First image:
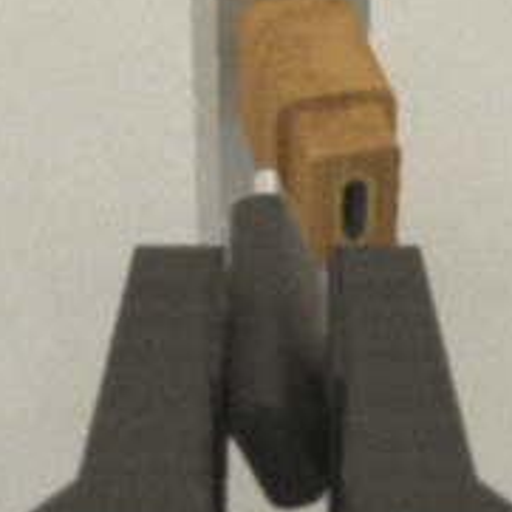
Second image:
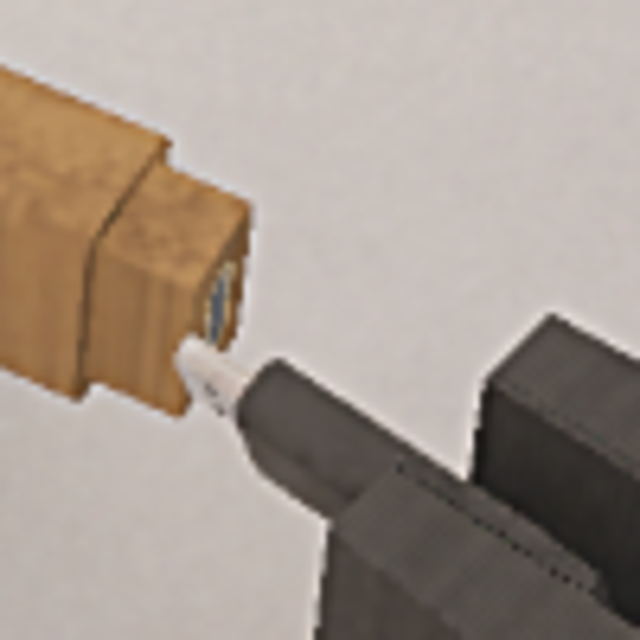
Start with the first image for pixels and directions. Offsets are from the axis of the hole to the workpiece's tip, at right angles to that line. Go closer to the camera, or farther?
Farther.
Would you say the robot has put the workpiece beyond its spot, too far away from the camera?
No
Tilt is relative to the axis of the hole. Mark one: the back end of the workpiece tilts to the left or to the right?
left
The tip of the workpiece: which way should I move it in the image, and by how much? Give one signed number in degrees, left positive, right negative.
12°
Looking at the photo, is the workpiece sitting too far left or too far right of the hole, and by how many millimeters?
Too far left, 7.3 mm
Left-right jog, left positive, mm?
-7.3 mm
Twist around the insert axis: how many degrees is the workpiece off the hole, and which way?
22°, counterclockwise
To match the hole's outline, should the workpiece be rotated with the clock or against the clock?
with
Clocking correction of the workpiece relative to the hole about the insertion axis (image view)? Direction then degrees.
CW 22 deg
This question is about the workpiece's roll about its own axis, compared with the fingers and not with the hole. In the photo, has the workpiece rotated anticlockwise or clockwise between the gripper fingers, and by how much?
It has rotated 22° anticlockwise between the fingers.
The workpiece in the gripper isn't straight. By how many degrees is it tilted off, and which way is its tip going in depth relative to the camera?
5°, tip away from the camera
